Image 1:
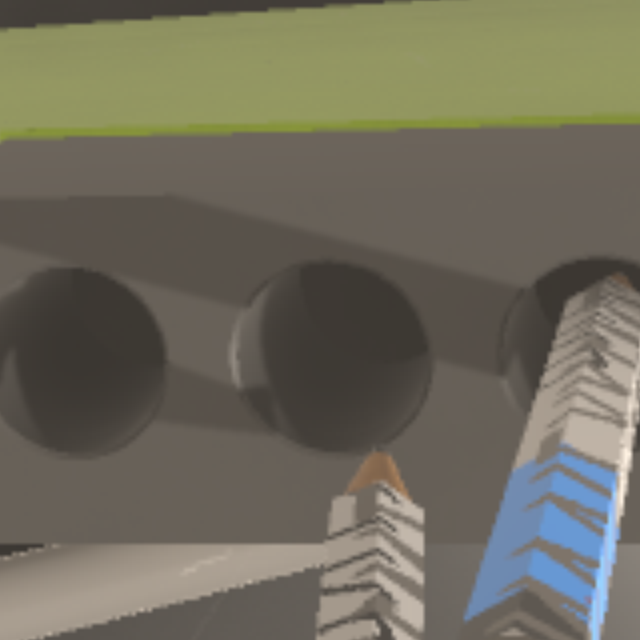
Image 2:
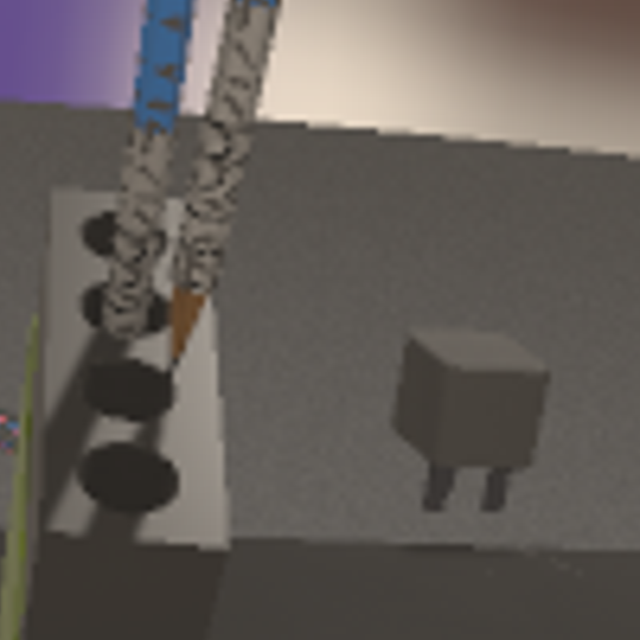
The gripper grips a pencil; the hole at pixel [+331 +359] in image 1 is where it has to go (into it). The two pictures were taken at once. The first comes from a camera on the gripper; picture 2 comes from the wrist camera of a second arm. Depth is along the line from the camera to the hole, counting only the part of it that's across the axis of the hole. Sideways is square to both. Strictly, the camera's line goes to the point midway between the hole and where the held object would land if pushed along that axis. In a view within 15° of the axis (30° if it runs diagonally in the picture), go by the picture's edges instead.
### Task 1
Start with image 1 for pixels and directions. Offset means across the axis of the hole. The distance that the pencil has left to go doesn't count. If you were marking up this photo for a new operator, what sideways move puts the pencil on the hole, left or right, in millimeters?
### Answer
Left, 6.5 mm
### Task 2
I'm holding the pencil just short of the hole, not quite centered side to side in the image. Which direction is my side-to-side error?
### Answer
Rightward.
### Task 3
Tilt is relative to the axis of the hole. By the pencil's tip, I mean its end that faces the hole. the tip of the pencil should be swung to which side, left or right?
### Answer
right
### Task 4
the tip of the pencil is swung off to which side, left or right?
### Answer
left
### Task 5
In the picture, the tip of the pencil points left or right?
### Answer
left
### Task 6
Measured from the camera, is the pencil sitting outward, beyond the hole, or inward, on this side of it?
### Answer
Outward
